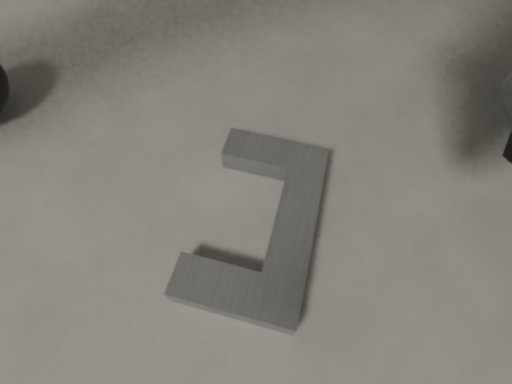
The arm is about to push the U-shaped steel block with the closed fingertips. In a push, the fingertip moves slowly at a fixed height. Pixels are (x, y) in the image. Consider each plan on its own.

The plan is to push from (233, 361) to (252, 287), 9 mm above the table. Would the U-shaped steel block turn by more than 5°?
No

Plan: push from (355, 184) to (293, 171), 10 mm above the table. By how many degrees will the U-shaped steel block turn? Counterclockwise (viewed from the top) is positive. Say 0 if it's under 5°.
19

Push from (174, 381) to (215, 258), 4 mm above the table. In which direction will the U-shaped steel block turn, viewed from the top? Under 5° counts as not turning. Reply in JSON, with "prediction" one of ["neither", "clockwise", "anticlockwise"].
{"prediction": "clockwise"}

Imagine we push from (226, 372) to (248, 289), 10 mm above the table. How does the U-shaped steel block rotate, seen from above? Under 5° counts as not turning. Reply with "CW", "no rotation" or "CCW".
no rotation

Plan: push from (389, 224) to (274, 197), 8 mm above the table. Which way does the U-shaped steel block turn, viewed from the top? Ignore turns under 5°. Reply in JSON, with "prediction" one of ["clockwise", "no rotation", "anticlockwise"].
{"prediction": "anticlockwise"}

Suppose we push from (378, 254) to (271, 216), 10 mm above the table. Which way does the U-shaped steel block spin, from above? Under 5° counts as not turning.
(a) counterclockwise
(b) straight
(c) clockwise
b

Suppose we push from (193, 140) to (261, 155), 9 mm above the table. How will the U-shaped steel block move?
It slides, and turns clockwise by about 20° (seen from above).

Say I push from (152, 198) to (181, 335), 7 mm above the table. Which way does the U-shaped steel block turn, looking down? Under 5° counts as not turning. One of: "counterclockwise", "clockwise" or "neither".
counterclockwise

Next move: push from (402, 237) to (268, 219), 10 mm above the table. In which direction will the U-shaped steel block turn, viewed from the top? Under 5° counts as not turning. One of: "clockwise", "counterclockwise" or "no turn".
no turn

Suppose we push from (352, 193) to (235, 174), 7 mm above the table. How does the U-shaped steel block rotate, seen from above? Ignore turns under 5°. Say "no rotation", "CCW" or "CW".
CCW

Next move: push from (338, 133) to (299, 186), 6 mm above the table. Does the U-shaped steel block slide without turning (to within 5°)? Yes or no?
Yes
